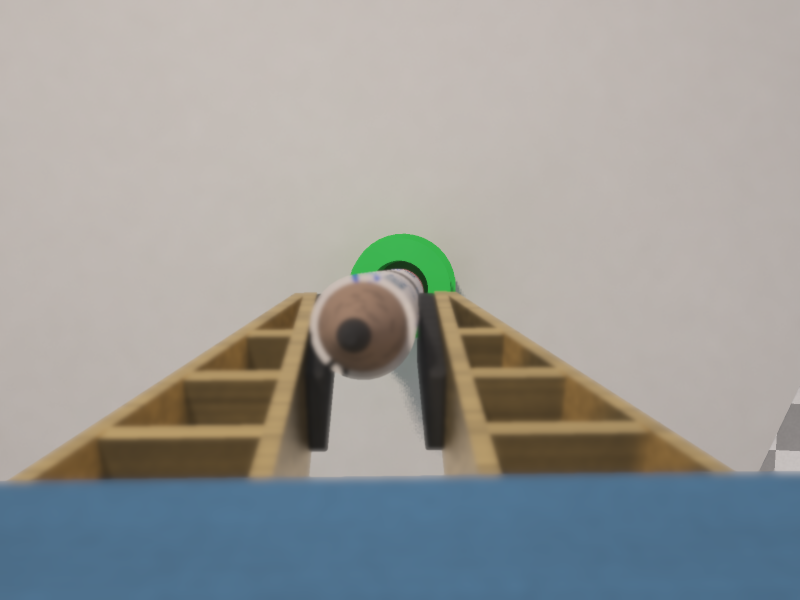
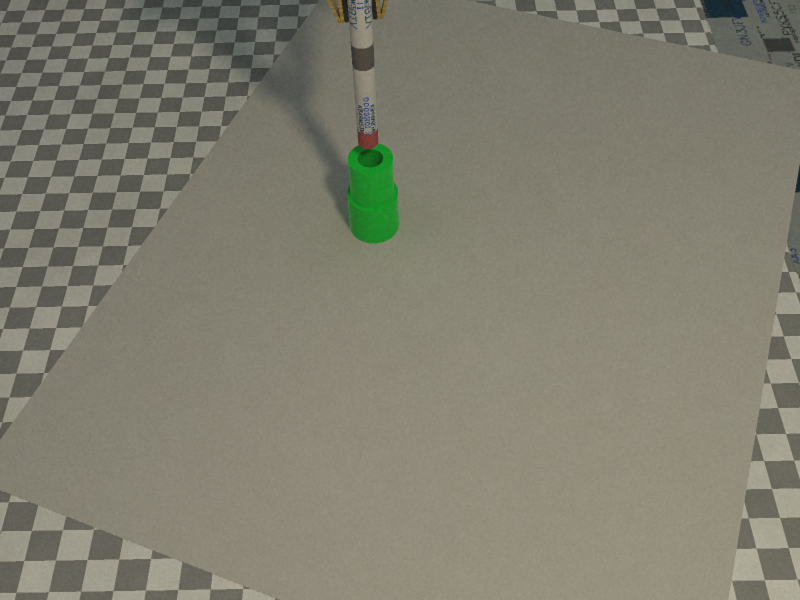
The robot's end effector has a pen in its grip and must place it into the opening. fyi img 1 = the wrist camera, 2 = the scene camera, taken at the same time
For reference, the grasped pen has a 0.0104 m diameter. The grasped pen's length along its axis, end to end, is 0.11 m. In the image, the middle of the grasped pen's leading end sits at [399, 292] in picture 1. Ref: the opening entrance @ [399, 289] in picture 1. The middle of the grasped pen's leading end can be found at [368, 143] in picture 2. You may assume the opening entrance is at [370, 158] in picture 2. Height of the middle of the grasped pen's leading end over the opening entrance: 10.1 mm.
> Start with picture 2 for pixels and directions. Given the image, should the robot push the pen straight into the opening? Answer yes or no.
Yes. It's lined up and straight, so guide it straight in.
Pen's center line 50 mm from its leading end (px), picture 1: [387, 303]
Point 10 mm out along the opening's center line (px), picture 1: [397, 291]
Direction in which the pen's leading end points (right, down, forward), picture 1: [0.04, -0.04, 1.00]
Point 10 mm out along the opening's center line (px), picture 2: [369, 143]
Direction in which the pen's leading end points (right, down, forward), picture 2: [0.02, 0.60, 0.80]
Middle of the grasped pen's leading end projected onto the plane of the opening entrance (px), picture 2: [369, 157]
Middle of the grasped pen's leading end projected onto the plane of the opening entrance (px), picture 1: [401, 291]
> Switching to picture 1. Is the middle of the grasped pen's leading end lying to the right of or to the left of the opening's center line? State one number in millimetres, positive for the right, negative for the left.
0.6
